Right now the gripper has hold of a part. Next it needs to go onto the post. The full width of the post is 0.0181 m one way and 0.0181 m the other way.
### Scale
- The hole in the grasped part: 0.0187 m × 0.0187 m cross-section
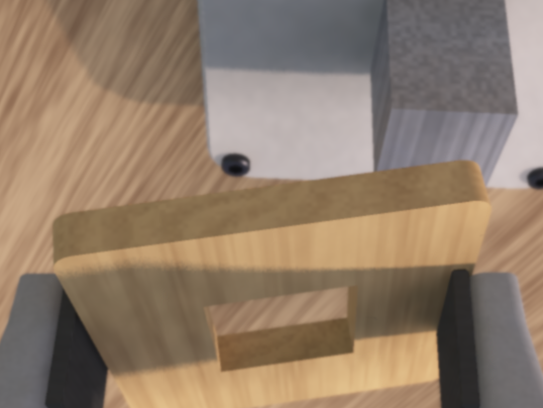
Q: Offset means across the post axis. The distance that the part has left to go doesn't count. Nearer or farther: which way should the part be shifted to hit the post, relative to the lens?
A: Farther
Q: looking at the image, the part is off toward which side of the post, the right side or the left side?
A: the left side
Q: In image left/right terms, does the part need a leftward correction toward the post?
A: No
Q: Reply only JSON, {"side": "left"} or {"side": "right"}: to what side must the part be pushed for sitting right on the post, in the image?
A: {"side": "right"}
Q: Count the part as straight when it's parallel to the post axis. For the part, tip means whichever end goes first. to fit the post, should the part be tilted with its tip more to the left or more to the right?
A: right
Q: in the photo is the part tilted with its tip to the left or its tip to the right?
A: left
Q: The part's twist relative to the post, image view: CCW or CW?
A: CCW
